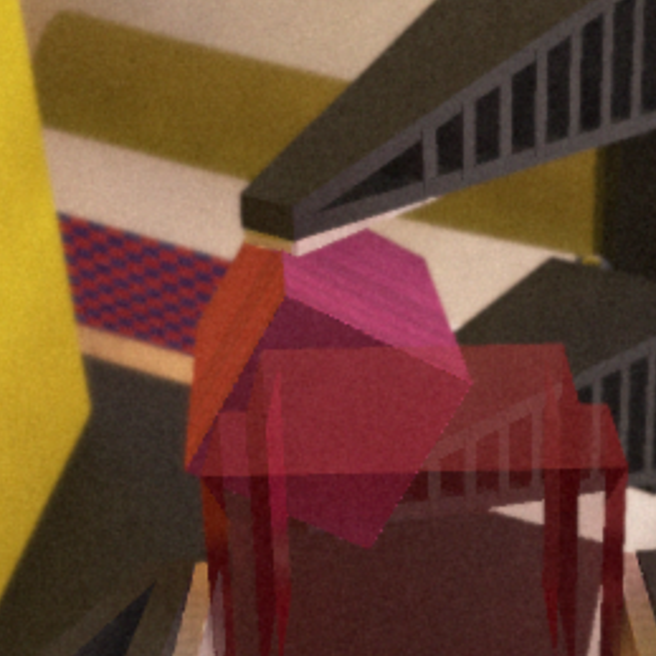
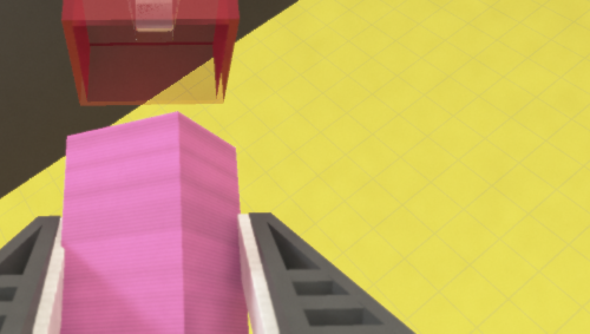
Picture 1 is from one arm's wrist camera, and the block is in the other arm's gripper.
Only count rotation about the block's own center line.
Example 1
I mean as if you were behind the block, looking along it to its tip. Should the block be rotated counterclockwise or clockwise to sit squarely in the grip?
clockwise

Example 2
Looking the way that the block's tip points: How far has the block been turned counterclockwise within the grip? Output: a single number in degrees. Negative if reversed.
31.0

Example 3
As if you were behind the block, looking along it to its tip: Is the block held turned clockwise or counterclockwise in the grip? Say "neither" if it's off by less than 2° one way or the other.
counterclockwise

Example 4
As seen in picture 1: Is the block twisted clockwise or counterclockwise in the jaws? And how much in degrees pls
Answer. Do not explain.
31.0° clockwise
